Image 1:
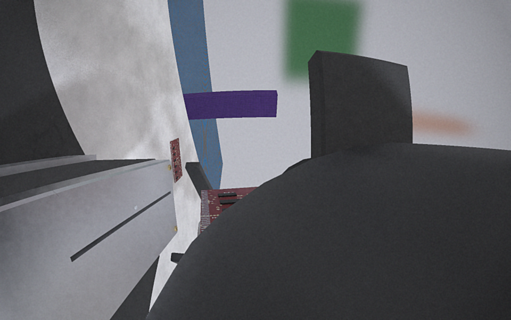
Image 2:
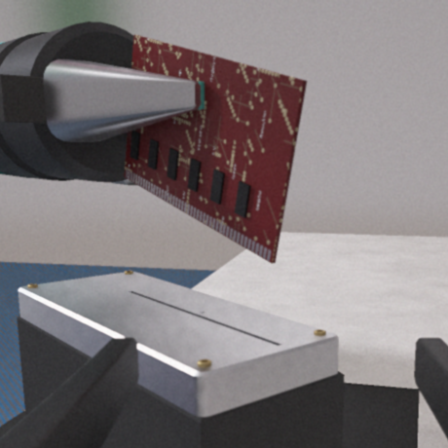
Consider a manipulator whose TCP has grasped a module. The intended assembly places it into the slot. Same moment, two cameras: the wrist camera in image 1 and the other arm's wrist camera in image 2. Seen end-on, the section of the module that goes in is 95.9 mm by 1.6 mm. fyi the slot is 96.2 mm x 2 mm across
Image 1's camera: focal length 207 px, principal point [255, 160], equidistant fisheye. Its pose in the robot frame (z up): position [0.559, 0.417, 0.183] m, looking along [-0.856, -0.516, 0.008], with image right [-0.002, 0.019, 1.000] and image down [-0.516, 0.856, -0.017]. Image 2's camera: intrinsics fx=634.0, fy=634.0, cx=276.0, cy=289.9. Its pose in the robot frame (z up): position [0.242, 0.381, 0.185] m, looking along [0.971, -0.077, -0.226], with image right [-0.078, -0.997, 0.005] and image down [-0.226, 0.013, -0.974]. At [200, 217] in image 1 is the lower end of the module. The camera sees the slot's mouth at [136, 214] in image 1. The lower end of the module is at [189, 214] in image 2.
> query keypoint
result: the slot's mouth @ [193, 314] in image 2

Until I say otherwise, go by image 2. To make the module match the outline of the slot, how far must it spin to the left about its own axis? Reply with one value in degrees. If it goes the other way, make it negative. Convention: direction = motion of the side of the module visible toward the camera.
0.0
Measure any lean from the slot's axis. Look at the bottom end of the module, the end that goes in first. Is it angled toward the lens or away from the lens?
away
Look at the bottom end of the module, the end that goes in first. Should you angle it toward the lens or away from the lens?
toward
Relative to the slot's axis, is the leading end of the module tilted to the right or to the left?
left
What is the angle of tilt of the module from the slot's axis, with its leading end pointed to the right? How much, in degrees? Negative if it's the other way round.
-7.5
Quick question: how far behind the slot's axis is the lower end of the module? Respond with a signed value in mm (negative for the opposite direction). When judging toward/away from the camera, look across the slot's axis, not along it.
5.1
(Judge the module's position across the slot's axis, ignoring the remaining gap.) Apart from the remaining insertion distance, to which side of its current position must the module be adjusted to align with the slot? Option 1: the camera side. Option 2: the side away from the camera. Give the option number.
1
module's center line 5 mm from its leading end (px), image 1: [211, 216]
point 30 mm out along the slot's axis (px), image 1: [191, 218]
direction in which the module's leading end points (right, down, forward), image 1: [-0.97, 0.04, -0.24]
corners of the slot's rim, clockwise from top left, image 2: [129, 292], [134, 291], [277, 342], [273, 344]
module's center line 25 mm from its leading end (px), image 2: [197, 146]
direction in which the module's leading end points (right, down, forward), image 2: [-0.16, 0.91, 0.39]
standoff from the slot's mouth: 35.9 mm
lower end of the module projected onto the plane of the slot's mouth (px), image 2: [191, 310]
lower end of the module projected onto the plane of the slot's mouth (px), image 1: [131, 212]
